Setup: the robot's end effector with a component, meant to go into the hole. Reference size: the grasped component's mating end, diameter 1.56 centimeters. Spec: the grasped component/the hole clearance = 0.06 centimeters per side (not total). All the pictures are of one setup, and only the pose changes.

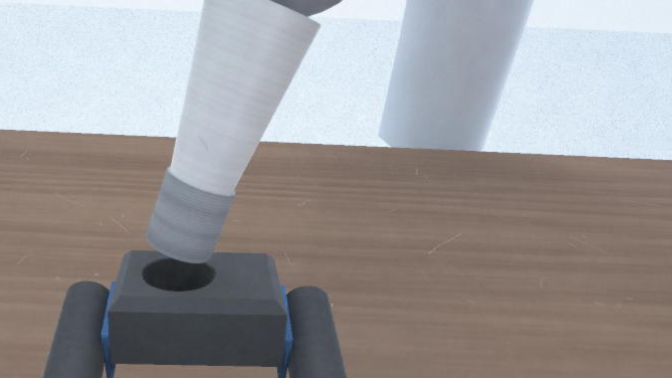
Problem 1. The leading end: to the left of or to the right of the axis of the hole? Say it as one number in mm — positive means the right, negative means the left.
-0.2

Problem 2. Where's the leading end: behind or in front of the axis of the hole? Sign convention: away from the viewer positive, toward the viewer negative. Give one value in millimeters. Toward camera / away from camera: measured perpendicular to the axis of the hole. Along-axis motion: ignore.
0.0
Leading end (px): (177, 247)

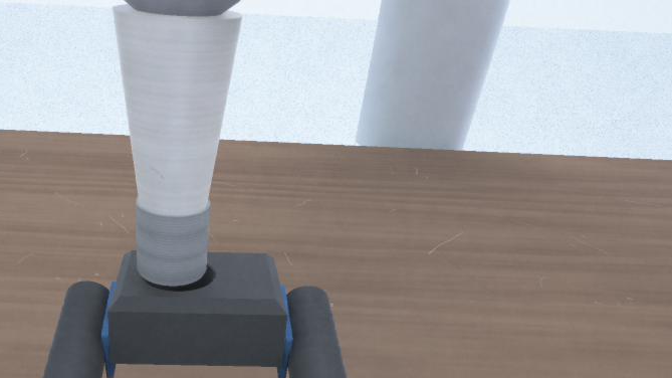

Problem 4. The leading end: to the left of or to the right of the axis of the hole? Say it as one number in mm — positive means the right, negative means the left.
-1.6

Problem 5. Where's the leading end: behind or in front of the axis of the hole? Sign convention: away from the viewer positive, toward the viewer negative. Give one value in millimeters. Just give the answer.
-2.9
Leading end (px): (171, 268)

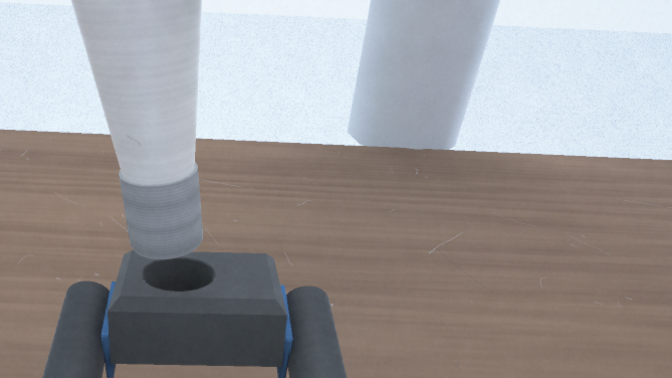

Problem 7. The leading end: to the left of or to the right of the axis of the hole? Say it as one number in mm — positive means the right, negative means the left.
-2.6

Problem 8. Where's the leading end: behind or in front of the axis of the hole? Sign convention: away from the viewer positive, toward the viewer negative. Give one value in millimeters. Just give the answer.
-5.9
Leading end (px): (166, 241)

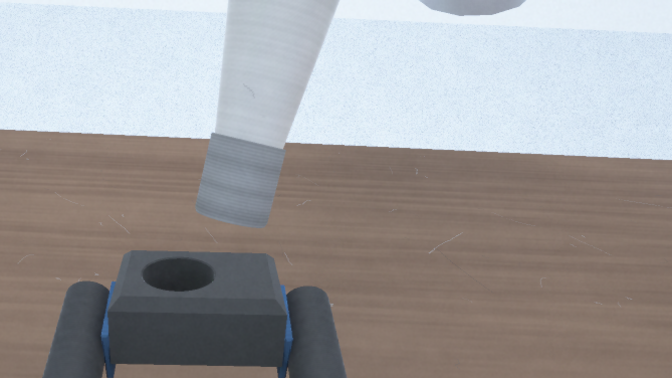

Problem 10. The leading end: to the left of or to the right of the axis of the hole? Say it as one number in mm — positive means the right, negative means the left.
11.1

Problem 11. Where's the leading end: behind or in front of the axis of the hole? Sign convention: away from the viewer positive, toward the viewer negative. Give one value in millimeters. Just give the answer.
-5.0
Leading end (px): (230, 218)

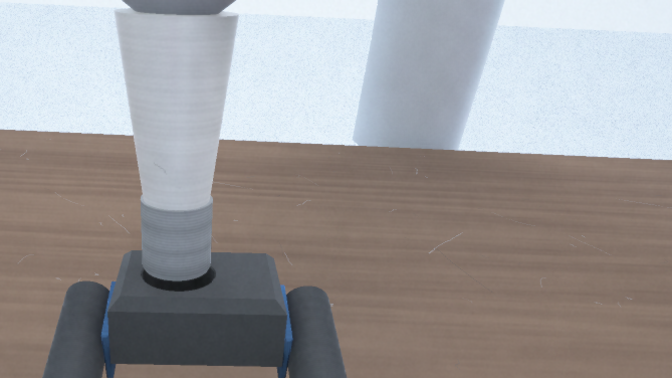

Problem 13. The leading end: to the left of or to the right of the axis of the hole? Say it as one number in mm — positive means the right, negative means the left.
-0.5

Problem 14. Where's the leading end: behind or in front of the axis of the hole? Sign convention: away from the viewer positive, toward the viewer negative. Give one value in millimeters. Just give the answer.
-0.2
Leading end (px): (176, 265)

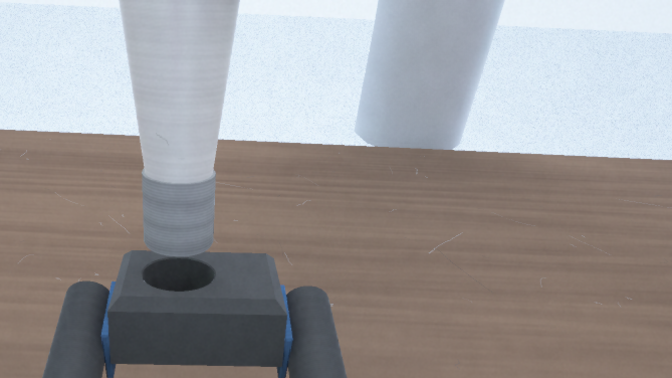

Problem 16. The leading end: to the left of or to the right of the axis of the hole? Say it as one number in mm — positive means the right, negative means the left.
0.0

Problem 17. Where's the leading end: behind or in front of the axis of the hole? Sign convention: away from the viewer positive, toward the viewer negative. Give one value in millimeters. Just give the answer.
0.0
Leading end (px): (178, 242)

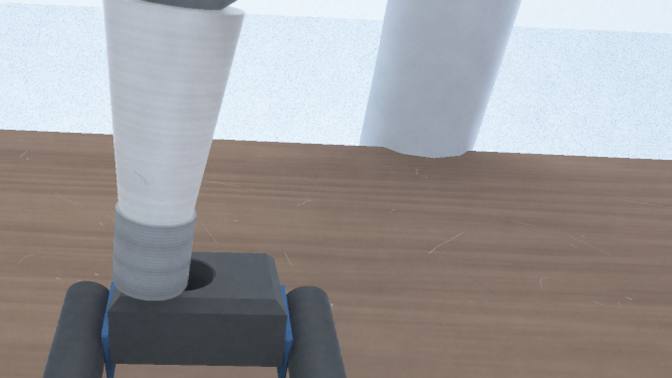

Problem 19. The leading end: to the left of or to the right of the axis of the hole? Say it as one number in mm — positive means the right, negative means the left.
-6.3

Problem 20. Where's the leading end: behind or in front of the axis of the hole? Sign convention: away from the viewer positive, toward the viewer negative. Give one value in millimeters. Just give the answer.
-12.6
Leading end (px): (149, 281)

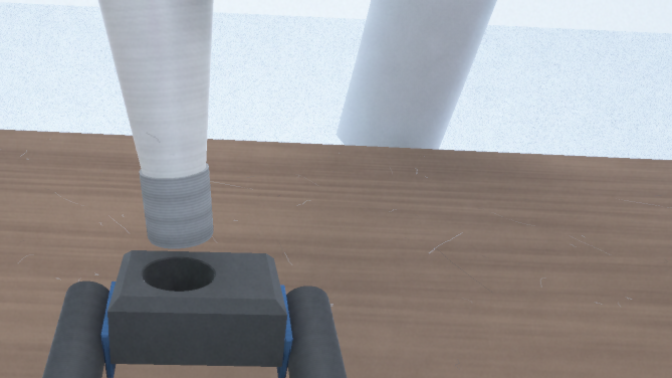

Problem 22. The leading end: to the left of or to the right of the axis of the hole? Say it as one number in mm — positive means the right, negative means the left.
0.5

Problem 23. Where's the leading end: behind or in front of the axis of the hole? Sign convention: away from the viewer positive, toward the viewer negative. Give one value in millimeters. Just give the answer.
6.6
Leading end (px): (180, 236)
